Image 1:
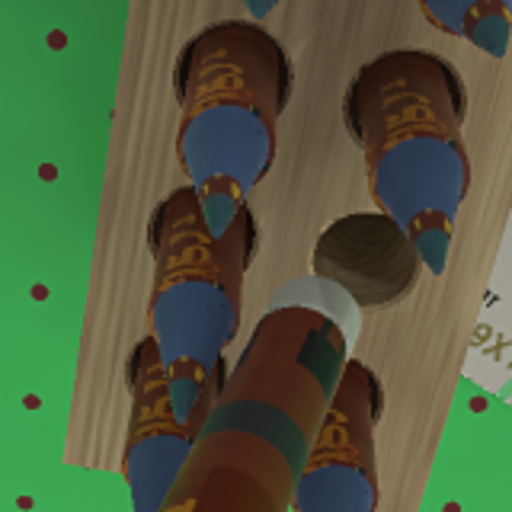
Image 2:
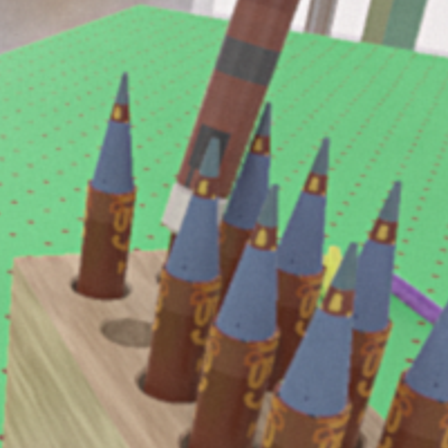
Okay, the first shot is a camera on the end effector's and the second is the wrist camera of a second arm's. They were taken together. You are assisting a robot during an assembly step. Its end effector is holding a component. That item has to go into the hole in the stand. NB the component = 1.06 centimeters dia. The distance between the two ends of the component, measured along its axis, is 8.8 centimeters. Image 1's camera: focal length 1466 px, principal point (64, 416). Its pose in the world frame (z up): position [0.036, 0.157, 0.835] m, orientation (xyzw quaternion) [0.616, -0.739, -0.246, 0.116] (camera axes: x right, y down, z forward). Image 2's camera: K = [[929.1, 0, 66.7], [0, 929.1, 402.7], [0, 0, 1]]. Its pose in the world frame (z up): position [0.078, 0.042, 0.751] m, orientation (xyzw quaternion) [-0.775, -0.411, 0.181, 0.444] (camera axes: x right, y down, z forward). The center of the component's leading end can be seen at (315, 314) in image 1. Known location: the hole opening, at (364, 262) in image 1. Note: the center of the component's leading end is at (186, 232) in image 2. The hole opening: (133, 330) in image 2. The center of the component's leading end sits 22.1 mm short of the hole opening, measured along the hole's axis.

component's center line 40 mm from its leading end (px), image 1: (226, 505)
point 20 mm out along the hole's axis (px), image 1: (372, 334)
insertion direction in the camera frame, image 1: [0.13, -0.51, 0.85]
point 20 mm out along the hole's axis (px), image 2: (146, 239)
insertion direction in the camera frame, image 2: [-0.08, 0.84, 0.54]
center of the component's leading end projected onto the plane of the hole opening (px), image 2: (170, 333)
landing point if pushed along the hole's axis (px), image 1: (313, 236)

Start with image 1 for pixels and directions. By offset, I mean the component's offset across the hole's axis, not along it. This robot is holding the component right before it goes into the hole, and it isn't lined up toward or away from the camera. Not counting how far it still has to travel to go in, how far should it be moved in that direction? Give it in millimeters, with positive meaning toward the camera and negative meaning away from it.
-4.2 mm

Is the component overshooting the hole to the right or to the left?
left

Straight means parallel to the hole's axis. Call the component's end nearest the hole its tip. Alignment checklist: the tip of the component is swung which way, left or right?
right
